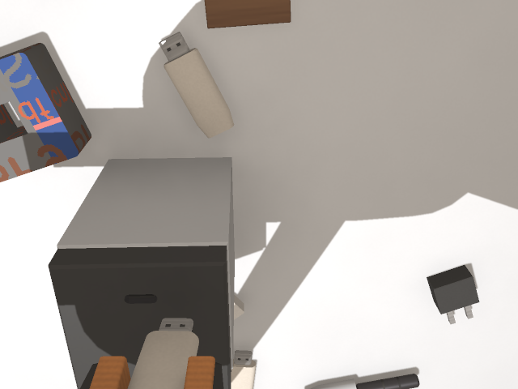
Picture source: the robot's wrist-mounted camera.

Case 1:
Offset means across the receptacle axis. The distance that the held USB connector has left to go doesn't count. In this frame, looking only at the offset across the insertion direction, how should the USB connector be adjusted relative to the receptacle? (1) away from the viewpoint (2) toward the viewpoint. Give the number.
2

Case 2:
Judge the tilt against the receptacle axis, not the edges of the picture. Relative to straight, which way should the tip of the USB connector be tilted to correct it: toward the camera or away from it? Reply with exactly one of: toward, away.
toward

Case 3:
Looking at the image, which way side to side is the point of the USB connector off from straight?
Right

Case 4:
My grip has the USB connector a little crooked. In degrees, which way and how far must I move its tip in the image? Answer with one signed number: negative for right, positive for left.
4°

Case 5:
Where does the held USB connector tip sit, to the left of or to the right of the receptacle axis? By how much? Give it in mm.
10.7 mm right

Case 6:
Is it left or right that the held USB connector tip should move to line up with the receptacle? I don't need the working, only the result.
Left
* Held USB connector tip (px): (177, 321)
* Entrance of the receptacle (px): (140, 299)
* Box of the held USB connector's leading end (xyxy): [162, 317, 193, 325]
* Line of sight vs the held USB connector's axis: 38°
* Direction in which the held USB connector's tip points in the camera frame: [0.02, -0.38, 0.92]
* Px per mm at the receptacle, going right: 3.9
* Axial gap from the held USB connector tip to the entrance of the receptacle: 4.1 mm
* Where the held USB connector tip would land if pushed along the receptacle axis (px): (179, 310)
